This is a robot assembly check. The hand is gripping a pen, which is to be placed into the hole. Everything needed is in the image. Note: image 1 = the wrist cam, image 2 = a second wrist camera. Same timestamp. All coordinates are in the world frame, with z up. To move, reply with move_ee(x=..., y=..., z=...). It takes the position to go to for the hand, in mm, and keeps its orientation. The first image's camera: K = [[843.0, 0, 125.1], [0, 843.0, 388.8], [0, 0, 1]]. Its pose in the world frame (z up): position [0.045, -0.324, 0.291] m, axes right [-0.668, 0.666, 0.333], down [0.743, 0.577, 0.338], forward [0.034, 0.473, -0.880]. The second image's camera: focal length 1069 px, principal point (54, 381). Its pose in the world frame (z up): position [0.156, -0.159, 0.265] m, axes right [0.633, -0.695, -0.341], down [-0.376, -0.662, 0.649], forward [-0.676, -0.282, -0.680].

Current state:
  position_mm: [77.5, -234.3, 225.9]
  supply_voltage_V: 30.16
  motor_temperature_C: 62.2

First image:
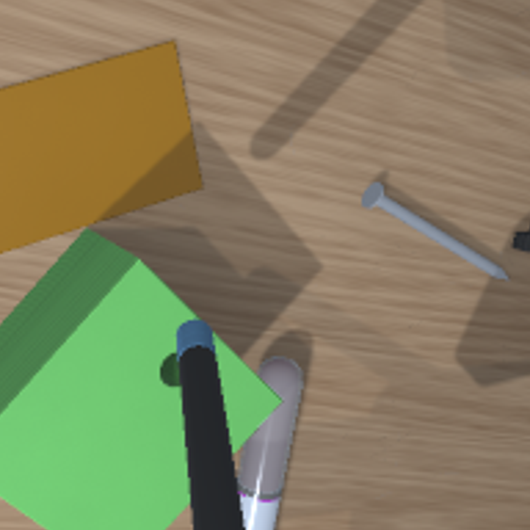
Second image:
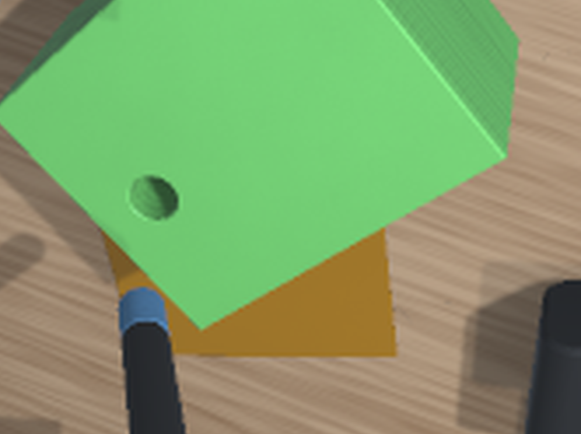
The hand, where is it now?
[77.5, -234.3, 225.9]
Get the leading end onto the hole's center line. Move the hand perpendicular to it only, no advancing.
move_ee(x=86.5, y=-222.1, z=225.9)
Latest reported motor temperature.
62.2 C
